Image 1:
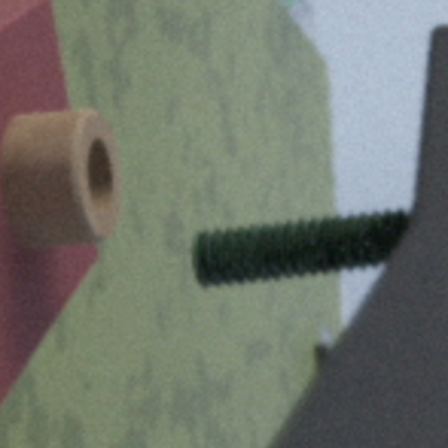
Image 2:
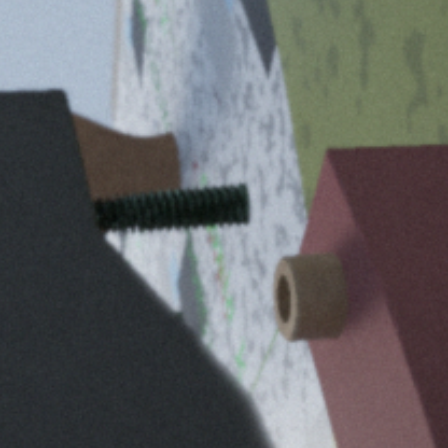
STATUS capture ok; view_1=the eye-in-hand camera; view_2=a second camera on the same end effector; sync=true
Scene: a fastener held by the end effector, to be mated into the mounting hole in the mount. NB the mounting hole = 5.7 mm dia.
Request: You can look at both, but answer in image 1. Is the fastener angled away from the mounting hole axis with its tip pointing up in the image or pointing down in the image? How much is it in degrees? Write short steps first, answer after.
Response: Tip at x=199, y=260
10 mm back along its center line: x=319, y=246
If it were straight, that would be at x=320, y=252
The difference has a component of 6.6 px up in the image
At about 12.52 px/mm, that's 6.6 / 12.52 = 0.5 mm
Its rear end leans asin(0.5 / 10) = 3° that way, so its tip points down in the image
Answer: down, 3°
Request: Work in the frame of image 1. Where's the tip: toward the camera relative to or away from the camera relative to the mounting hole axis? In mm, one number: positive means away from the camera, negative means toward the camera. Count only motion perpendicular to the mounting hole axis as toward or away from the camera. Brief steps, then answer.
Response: Image 1: tip at x=199, y=260, mounting hole at x=100, y=175
Image 2: tip at x=246, y=204, mounting hole at x=283, y=299
Let g be the gap along the axis, d the offset away from image 1's camera, and s the offset downward in image 1
s ≈ 7.1 mm
In image 1 it looks 7.5 mm out along the axis: 0.94 g + 0.33 d - 0.01 s = 7.5
In image 2 it looks -10.8 mm across the axis (down is positive): -0.96 d - 0.29 s = -10.8
Solving: g = 4.9 mm, d = 9.1 mm
Answer: 9.1
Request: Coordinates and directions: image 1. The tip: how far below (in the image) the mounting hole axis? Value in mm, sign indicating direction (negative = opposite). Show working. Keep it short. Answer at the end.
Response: Tip at x=199, y=260, mounting hole at x=100, y=175
Gap along the axis ≈ 4.8 mm
Pushed straight in, it lands at x=142, y=263
Its miss has a component of 90.5 px down in the image
Scale that way ≈ 12.78 px/mm
Offset = 90.5 / 12.78 = 7.1 mm
Answer: 7.1
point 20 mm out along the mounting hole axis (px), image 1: x=364, y=155
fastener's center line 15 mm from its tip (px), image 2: x=113, y=215
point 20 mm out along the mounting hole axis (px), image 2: x=114, y=310
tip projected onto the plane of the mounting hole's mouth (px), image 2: x=287, y=201
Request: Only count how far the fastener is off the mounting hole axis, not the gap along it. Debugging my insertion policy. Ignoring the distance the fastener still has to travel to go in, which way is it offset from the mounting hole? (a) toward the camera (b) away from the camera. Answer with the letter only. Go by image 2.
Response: a
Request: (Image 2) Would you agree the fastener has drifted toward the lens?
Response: Yes
